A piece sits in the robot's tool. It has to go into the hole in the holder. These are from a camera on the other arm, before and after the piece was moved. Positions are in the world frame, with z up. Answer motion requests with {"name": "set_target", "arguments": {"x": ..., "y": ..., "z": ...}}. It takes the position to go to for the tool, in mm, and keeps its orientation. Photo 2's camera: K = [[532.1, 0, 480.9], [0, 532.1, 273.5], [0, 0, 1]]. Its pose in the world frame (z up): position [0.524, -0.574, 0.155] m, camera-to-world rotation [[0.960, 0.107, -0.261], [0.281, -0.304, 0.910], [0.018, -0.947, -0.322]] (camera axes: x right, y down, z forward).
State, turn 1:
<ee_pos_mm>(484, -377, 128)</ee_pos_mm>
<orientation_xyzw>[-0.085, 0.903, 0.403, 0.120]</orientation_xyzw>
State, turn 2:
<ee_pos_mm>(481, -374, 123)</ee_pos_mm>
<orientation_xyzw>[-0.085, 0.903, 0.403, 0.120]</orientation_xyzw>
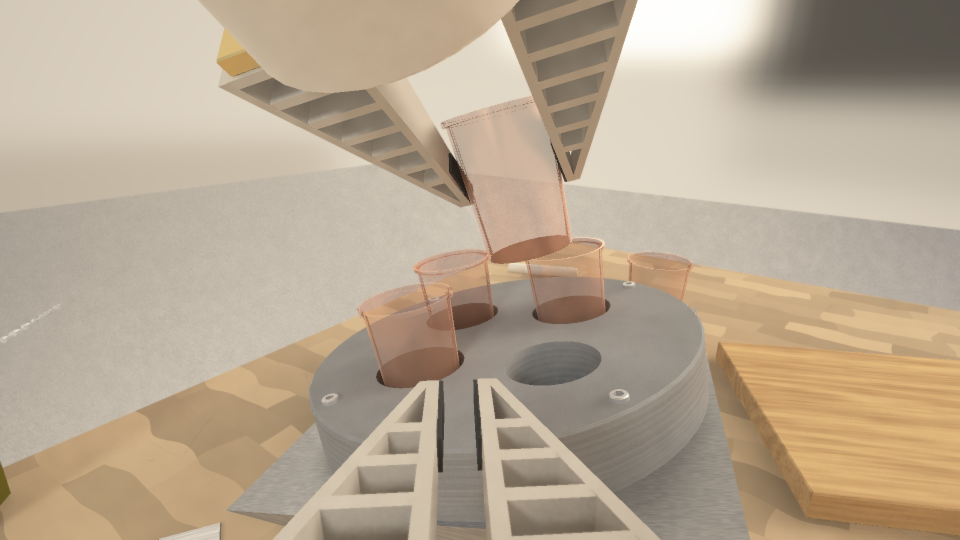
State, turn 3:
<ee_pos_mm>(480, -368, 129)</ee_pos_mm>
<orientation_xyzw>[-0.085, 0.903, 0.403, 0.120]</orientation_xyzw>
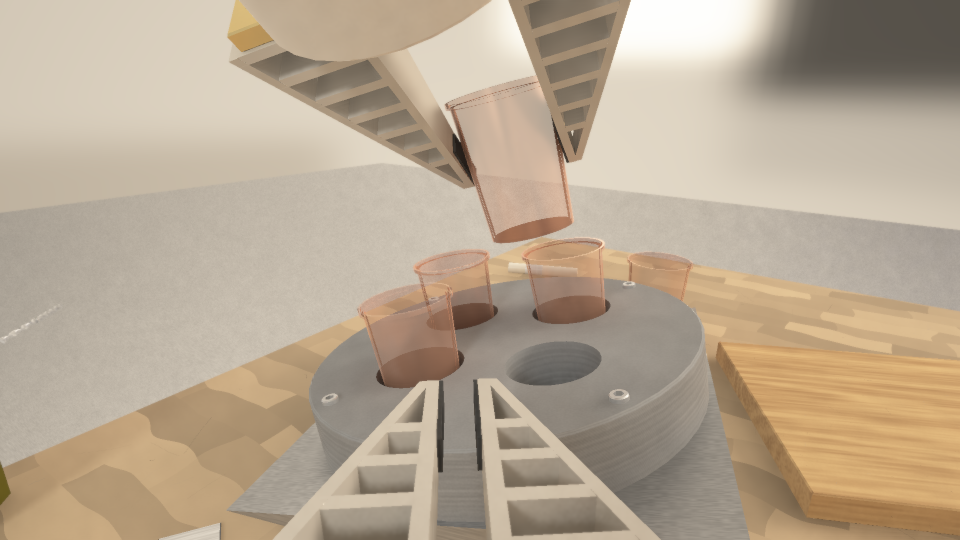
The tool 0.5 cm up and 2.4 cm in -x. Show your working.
Now at (480, -368, 129)
Move by (-24, 0, 5)
x: 480 - 24 = 456
y: -368 + 0 = -368
z: 129 + 5 = 134
Answer: {"name": "set_target", "arguments": {"x": 456, "y": -368, "z": 134}}
